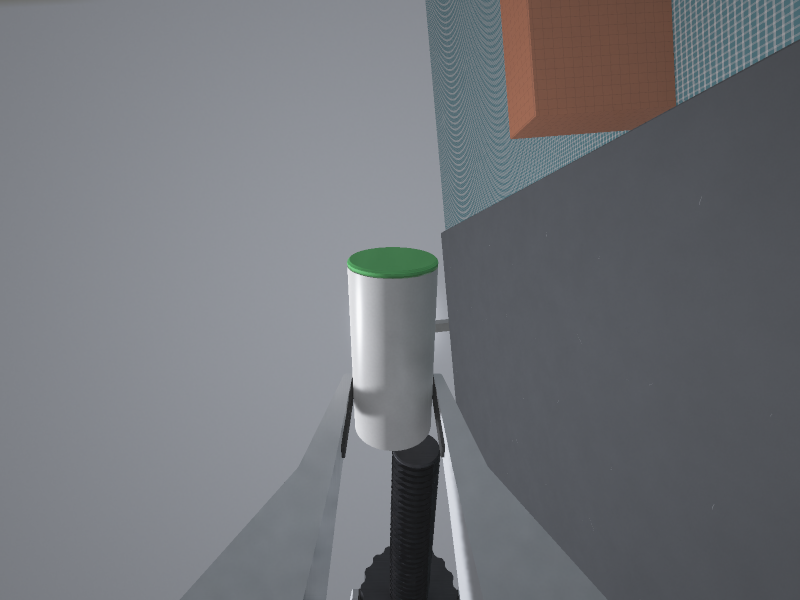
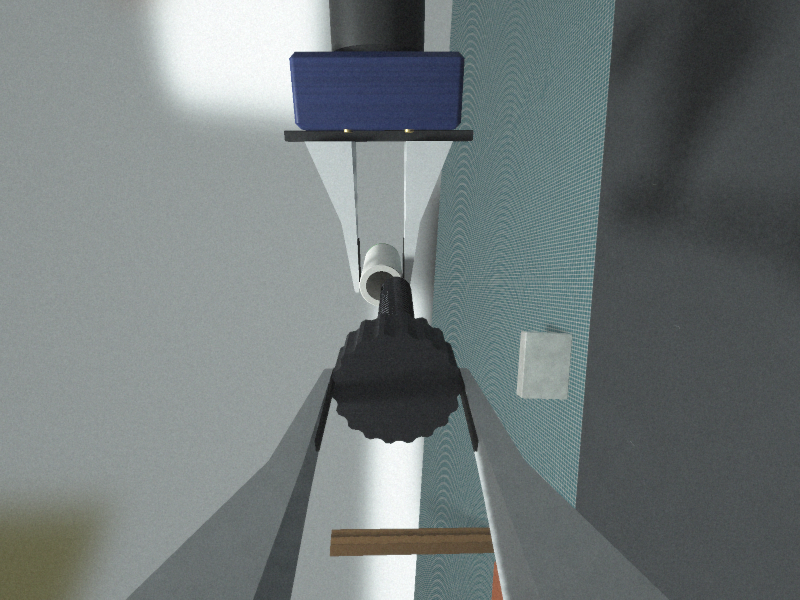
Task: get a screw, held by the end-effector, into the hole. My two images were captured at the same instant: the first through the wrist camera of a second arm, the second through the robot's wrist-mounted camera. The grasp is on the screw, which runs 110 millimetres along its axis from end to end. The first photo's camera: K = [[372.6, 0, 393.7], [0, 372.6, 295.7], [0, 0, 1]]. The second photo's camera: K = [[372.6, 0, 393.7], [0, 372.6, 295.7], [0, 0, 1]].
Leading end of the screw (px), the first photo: [416, 447]
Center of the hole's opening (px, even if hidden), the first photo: [392, 423]
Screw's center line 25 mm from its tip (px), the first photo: [414, 492]
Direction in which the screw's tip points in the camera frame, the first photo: [0.02, -0.93, -0.38]
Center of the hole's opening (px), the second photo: [381, 286]
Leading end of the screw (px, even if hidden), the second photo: [395, 290]
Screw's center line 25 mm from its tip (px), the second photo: [395, 305]
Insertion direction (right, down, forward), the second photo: [-0.02, -0.34, 0.94]
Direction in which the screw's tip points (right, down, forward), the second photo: [0.00, -0.35, 0.94]
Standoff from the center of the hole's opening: 11.4 mm
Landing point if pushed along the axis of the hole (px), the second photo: [395, 284]
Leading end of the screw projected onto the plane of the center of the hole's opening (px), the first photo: [417, 424]
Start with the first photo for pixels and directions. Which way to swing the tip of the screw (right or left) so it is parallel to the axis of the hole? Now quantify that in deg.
Left, 1.1°
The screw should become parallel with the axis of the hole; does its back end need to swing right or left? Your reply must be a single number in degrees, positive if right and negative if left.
1.1
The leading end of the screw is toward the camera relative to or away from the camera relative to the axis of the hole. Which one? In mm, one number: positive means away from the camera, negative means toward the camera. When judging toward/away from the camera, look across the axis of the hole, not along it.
-0.4
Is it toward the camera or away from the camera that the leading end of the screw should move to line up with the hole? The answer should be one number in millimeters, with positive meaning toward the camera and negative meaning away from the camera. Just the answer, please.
-0.4
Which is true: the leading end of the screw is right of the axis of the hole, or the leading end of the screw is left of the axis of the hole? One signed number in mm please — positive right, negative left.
9.4
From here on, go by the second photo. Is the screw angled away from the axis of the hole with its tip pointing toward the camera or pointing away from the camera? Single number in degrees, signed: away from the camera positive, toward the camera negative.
-0.5
